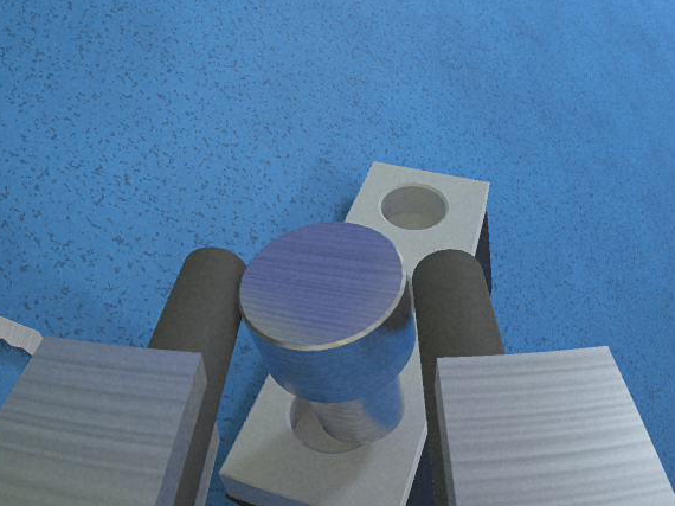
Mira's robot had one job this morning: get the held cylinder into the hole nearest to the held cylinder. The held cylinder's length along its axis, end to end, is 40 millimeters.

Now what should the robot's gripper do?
Swing the held cylinder's rear end 8.8° to the right, pivoting on its tip. Shift the held cylinder 5.8 mm to the left and 1.5 mm further from the camera. Then push it straight in.
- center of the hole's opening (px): (333,412)
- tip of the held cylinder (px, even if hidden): (362,410)
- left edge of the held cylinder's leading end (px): (327,414)
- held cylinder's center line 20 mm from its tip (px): (343,354)
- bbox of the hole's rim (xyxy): [289, 377, 376, 450]
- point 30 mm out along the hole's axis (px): (326,326)
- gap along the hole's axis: 3.2 mm
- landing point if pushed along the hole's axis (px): (362,417)
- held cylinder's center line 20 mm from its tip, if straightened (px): (361,355)
